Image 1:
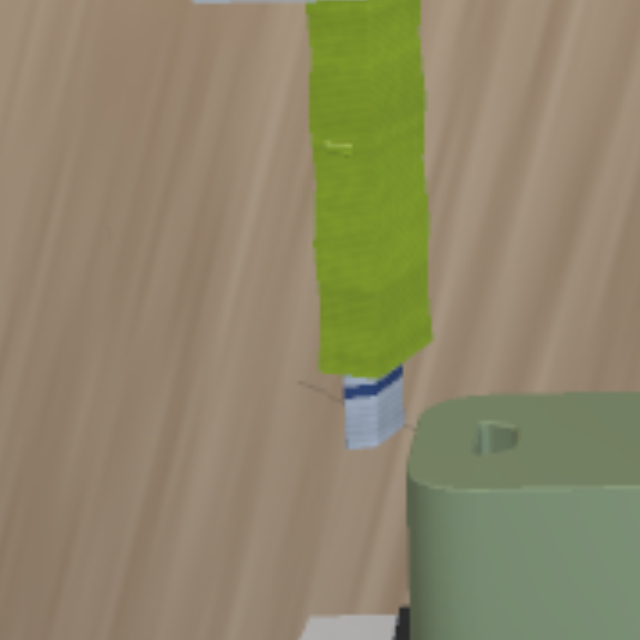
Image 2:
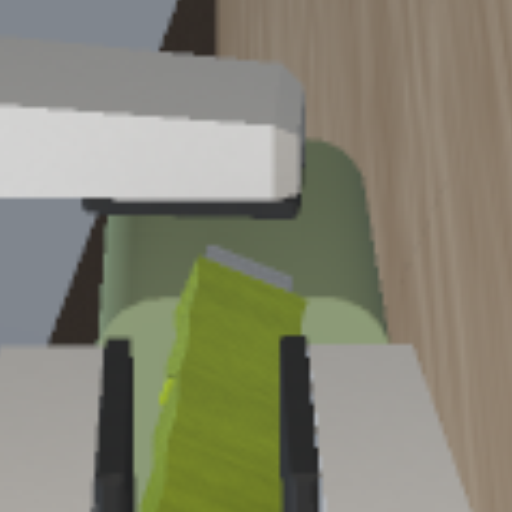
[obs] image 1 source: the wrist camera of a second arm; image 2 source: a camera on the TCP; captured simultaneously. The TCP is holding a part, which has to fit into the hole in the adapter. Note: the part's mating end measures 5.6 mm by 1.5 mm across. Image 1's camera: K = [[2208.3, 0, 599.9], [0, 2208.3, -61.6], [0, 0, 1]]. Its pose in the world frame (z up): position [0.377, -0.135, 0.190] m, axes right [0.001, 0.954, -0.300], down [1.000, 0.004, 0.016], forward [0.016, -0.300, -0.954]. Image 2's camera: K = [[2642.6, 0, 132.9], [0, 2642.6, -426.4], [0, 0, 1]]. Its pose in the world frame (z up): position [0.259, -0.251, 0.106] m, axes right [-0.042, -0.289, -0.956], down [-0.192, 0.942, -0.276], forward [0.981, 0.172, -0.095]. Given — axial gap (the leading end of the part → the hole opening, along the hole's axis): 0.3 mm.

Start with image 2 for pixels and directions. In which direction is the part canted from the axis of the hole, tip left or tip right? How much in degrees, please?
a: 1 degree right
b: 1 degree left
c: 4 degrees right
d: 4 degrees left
c

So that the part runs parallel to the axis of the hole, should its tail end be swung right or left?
Right

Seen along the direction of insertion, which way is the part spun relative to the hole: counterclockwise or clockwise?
It's spun clockwise.

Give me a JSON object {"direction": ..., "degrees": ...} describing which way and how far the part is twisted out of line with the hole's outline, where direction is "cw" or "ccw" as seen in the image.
{"direction": "cw", "degrees": 22}

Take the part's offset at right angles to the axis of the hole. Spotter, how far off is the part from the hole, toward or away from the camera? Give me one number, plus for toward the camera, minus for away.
+6.7 mm

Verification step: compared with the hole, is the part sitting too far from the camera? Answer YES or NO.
NO

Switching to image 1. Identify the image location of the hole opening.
(496,436)

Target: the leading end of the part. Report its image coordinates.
(379,434)

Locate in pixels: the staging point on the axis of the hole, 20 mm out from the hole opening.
(488,94)

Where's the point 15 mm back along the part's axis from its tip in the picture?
(370,182)

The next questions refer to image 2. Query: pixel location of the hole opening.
(249,371)

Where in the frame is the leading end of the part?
(245,270)

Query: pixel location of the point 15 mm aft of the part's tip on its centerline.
(230,388)

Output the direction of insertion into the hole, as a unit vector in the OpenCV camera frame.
[0.02, -0.17, 0.98]

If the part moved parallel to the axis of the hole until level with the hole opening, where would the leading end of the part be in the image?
(245,268)

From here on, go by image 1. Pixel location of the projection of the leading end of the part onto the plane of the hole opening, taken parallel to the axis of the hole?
(379,439)
